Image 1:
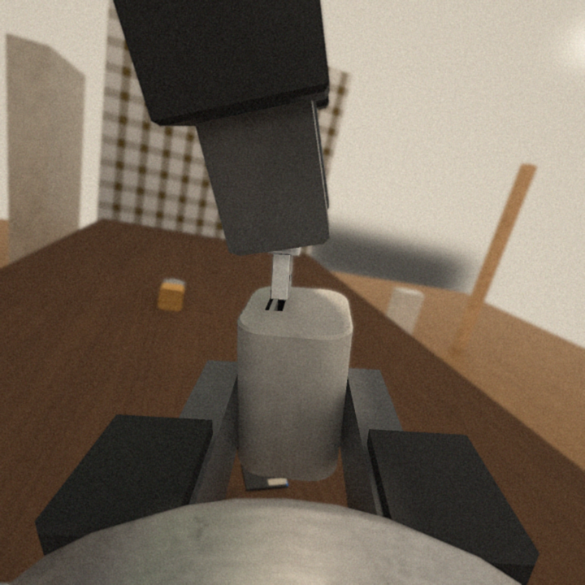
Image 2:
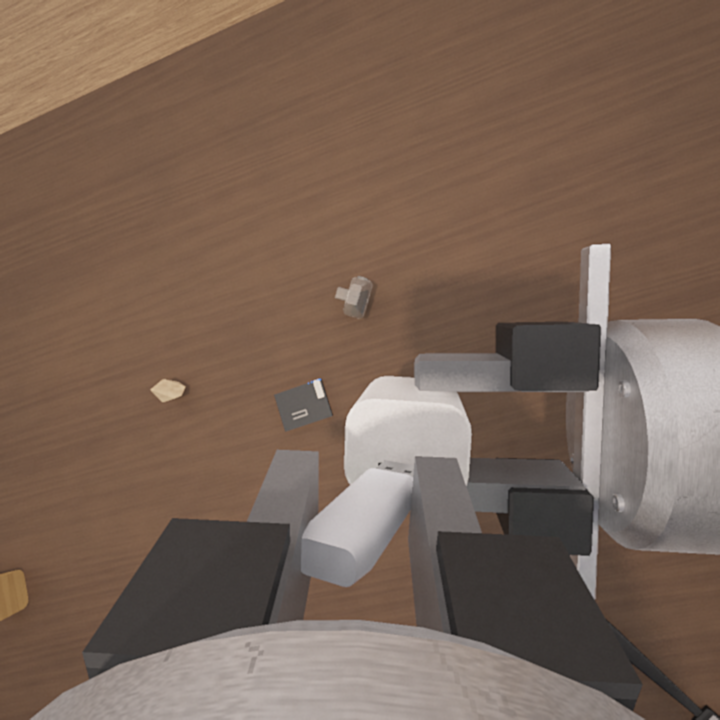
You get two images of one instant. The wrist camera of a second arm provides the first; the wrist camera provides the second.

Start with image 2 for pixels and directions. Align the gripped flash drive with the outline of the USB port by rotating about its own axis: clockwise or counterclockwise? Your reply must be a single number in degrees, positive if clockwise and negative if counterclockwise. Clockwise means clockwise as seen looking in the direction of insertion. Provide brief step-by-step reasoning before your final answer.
Across its tip, its midline runs from (384, 467) to (424, 474)
Matched to the USB port, that would run from (384, 467) to (424, 474)
So it's rolled about 0°
Answer: 0
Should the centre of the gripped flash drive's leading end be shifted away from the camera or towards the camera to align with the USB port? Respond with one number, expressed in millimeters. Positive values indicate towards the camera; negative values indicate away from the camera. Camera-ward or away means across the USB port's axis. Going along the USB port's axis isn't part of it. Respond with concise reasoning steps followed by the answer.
Image 2: tip at (404, 470), USB port at (399, 472)
Image 1: tip at (280, 297), USB port at (276, 302)
Let g be the gap along the axis, d the offset away from image 2's camera, and s the offset to the right in image 2
s ≈ 1.4 mm
In image 2 it looks -0.6 mm out along the axis: 0.37 g + 0.93 d - 0.01 s = -0.6
In image 1 it looks 1.5 mm out along the axis: 0.93 g + 0.07 d - 0.35 s = 1.5
Solving: g = 2.3 mm, d = -1.5 mm
Answer: -1.5
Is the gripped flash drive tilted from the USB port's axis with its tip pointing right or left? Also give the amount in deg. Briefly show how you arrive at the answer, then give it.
Tip at (404, 470)
30 mm back along its center line: (363, 517)
If it were straight, that would be at (397, 523)
The difference has a component of 34.1 px left
At about 4.66 px/mm, that's 34.1 / 4.66 = 7.3 mm
Its tail end leans asin(7.3 / 30) = 14° that way, so its tip points right
Answer: 14° right
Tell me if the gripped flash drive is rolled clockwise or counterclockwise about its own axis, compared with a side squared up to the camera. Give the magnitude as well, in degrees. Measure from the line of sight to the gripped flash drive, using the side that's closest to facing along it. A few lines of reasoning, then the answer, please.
Across its tip, its midline runs from (384, 467) to (424, 474)
Square to the camera, that would run from (388, 456) to (420, 485)
So it's rolled about 35° counterclockwise
Answer: 35° counterclockwise
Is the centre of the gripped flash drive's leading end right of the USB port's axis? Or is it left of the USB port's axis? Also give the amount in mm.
1.4 mm right
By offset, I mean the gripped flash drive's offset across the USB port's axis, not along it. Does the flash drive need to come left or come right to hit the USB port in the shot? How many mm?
Left, 1.4 mm
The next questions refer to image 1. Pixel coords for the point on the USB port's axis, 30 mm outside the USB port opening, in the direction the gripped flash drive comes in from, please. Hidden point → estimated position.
(280, 193)
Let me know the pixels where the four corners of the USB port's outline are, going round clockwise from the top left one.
(271, 295), (287, 296), (282, 311), (264, 310)
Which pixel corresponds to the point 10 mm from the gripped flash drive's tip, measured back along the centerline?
(283, 261)
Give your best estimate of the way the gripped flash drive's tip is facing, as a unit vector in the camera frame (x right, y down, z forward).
[-0.07, 0.99, 0.09]
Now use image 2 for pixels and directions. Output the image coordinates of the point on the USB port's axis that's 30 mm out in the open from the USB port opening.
(390, 523)
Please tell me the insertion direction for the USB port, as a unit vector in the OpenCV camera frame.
[0.15, -0.11, 0.98]
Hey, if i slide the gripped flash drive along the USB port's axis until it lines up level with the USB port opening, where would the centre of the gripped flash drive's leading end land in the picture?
(404, 468)
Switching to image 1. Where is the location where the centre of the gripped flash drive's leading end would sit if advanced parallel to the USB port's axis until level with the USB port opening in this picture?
(280, 305)
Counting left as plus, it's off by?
-1.2 mm
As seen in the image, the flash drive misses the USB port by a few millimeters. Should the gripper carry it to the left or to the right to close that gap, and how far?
To the left, 1.2 mm
